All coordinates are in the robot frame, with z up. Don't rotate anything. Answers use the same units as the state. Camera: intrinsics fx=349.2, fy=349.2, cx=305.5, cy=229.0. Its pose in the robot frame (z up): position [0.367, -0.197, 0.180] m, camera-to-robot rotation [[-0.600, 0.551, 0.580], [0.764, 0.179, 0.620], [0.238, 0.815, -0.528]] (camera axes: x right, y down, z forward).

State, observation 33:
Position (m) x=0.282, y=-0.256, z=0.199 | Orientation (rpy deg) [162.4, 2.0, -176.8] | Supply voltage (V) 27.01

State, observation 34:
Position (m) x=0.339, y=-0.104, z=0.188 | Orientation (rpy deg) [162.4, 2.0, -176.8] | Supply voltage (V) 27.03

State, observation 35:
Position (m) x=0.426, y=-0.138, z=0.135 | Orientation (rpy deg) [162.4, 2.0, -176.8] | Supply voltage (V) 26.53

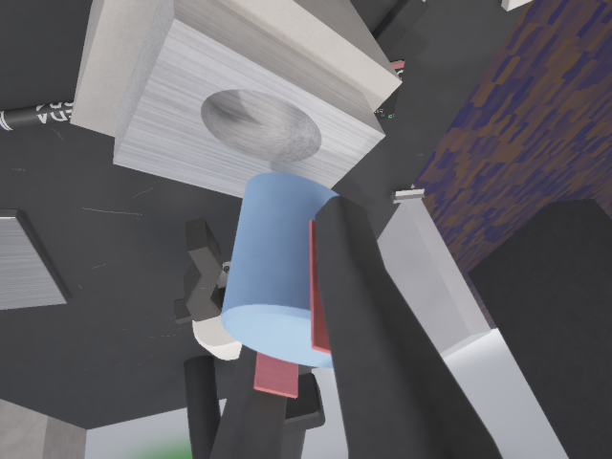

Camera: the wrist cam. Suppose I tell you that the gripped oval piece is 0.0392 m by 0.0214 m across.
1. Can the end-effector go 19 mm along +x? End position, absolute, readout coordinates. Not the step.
x=0.445, y=-0.138, z=0.135
